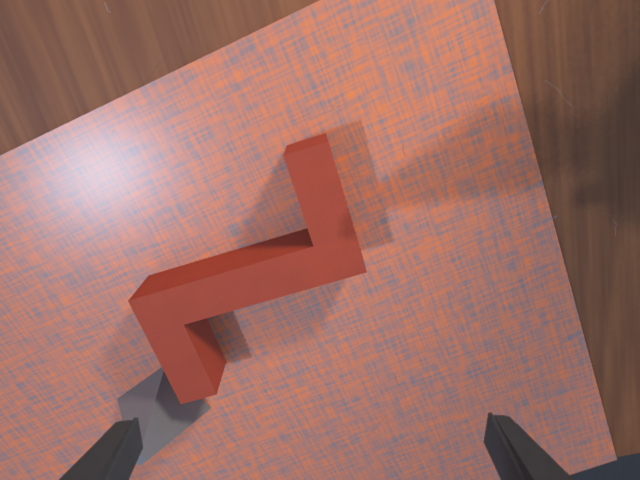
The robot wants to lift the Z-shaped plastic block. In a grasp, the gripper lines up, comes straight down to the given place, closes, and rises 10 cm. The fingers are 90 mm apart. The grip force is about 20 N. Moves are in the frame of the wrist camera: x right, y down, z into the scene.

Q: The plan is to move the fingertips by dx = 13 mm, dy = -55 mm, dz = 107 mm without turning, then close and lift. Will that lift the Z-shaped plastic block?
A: Yes
